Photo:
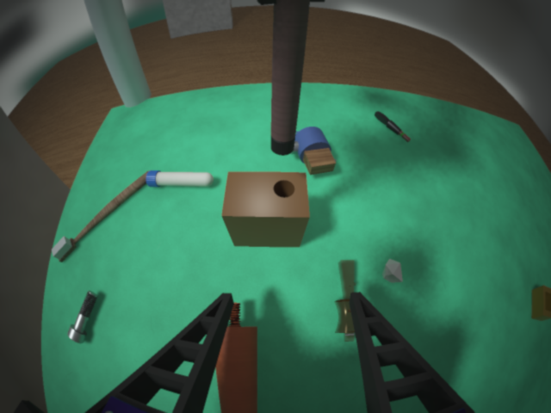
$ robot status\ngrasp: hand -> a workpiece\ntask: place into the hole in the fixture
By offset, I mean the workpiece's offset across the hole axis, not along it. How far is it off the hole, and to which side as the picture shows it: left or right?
2 mm to the left

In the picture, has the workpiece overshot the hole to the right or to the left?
It has overshot to the left.

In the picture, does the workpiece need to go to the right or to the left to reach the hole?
It needs to go to the right.

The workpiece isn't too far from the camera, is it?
Yes, it is.

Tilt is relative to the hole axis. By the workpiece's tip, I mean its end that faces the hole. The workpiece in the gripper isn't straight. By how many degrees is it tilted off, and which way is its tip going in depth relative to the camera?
3°, tip toward the camera

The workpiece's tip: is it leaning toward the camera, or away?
toward

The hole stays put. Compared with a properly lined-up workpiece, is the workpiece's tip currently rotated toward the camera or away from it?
The tip is rotated 3° toward the camera.
